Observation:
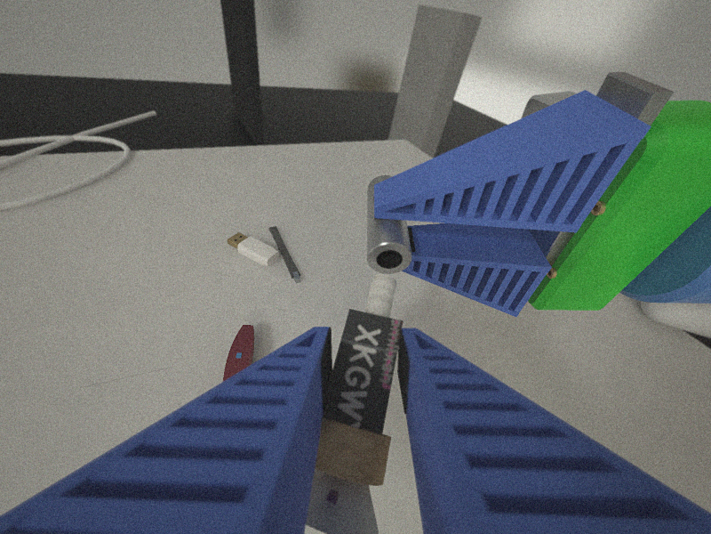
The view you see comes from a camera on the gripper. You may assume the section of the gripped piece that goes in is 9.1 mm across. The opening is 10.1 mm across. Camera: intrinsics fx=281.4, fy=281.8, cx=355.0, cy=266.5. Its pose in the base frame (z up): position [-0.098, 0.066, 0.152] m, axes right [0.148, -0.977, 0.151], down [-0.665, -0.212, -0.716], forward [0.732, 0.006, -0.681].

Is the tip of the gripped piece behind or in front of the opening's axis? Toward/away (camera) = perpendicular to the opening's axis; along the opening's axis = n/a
Behind
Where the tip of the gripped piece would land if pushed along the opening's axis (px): (384, 266)
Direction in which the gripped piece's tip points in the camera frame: [0.25, -0.86, 0.45]
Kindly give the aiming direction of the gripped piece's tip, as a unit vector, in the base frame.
[0.94, -0.06, 0.35]
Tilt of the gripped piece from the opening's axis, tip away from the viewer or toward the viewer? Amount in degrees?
13.9 degrees toward
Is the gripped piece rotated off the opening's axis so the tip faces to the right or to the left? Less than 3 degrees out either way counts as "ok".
Right
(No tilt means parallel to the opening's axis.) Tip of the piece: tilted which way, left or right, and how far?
14.6° to the right
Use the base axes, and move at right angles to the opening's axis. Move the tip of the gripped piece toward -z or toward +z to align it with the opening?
+z
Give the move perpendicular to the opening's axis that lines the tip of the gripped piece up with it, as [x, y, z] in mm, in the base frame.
[-0.1, -1.1, 3.9]
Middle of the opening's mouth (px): (389, 259)
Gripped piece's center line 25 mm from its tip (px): (370, 345)
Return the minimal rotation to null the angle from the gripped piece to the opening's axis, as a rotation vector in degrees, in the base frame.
[-3, 17, 10]
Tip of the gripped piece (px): (385, 279)
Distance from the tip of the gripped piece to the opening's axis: 4.1 mm
